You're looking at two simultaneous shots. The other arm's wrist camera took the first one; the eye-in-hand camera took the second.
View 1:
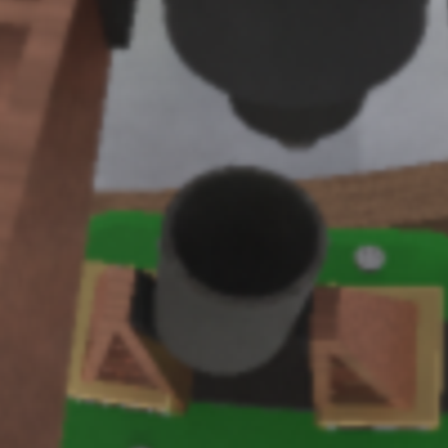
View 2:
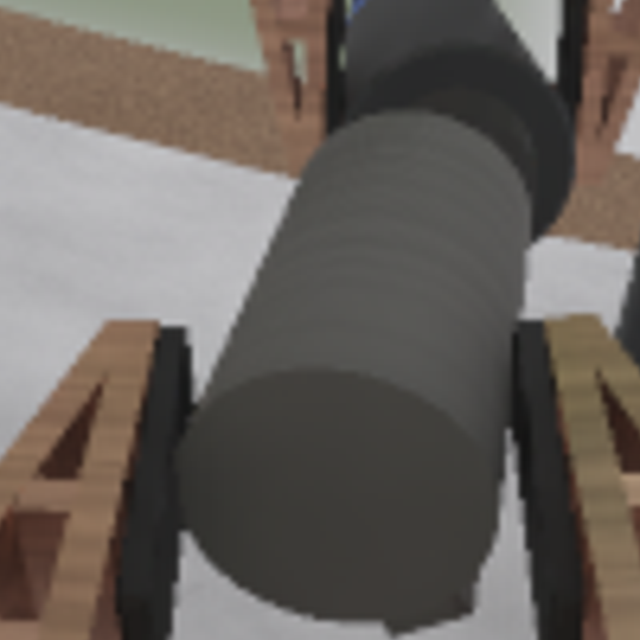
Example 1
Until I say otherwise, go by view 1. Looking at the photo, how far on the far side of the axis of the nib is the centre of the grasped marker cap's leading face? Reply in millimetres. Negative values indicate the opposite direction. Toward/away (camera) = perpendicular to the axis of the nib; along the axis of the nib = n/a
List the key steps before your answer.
View 1: leading end at (245, 234), nib at (297, 134)
View 2: leading end at (411, 218), nib at (471, 211)
Let g be the gap along the axis, d the offset away from view 1's camera, and s the offset to the right in view 1
s ≈ -5.2 mm
In view 1 it looks 10.3 mm out along the axis: 0.62 g - 0.79 d - 0.03 s = 10.3
In view 2 it looks -0.5 mm out along the axis: 0.27 g + 0.9 d + 0.35 s = -0.5
Solving: g = 13.2 mm, d = -2.5 mm
Answer: -2.5

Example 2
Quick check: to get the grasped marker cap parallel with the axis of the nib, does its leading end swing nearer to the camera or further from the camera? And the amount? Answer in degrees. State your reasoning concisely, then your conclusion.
Leading end at (245, 234)
30 mm back along its center line: (222, 313)
If it were straight, that would be at (256, 359)
The difference has a component of 43.7 px further from the camera
At about 6.85 px/mm, that's 43.7 / 6.85 = 6.4 mm
Its tail end leans asin(6.4 / 30) = 12° that way, so its leading end points nearer to the camera
Answer: further, 12°

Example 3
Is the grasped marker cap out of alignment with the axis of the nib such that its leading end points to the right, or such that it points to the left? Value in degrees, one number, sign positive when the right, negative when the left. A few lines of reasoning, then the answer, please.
Leading end at (245, 234)
30 mm back along its center line: (222, 313)
If it were straight, that would be at (256, 359)
The difference has a component of 32.7 px to the left
At about 8.74 px/mm, that's 32.7 / 8.74 = 3.7 mm
Its tail end leans asin(3.7 / 30) = 7° that way, so its leading end points to the right
Answer: 7

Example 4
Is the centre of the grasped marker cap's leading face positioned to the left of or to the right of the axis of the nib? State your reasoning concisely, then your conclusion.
Leading end at (245, 234), nib at (297, 134)
Gap along the axis ≈ 13.2 mm
Pushed straight on, it lands at (239, 158)
Its miss has a component of 59.7 px to the left
Scale that way ≈ 11.47 px/mm
Offset = 59.7 / 11.47 = 5.2 mm
Answer: left

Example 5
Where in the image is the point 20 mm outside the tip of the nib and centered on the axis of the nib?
(299, 245)

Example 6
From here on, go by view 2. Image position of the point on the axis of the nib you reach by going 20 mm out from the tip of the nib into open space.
(493, 294)

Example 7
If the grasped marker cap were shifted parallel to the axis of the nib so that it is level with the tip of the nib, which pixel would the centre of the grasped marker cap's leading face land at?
(406, 171)

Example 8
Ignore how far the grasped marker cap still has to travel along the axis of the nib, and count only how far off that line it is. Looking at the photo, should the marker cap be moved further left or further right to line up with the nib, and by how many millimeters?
Further right, 4.9 mm

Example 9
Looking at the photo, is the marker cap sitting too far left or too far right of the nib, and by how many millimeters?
Too far left, 4.9 mm

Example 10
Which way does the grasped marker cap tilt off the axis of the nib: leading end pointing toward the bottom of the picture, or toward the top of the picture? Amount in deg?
up, 11°
